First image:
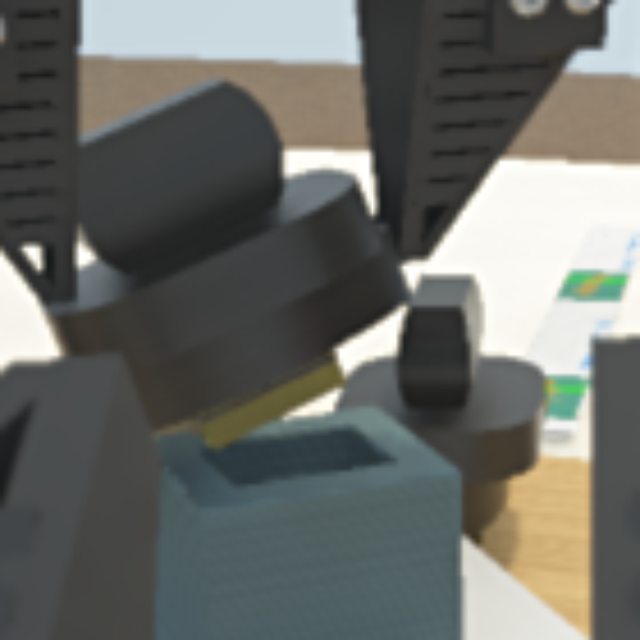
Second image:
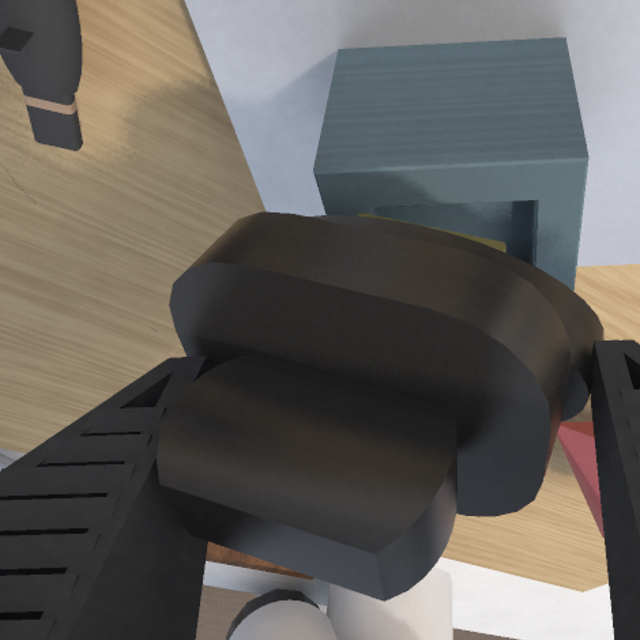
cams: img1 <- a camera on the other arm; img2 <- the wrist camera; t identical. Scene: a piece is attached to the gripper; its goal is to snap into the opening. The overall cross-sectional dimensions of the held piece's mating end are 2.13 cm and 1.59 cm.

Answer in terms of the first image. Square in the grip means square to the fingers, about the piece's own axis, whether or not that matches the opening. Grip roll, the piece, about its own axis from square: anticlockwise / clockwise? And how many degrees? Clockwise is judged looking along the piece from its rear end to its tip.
Clockwise, 4°

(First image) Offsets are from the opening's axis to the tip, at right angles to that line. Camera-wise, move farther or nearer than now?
Nearer

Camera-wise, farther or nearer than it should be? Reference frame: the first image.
Farther

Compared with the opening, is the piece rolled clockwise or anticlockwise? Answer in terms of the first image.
Clockwise

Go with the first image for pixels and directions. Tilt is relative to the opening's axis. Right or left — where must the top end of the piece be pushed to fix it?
It must be pushed to the right.

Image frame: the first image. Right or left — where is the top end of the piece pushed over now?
It is pushed over to the left.

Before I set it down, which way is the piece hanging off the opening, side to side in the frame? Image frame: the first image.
Left
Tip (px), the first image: (266,408)
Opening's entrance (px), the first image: (295,453)
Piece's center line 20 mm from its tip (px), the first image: (212,279)
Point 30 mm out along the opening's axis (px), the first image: (289,247)
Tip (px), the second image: (434,270)
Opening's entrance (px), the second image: (457,250)
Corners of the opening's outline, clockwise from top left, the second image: (373,210), (534,202), (531,286), (391,292)
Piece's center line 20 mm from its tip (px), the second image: (378,366)
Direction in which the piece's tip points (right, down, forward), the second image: [0.31, -0.67, 0.67]
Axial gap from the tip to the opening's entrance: 6.4 mm
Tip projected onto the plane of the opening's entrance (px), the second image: (435,239)
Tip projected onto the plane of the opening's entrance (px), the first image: (268,451)
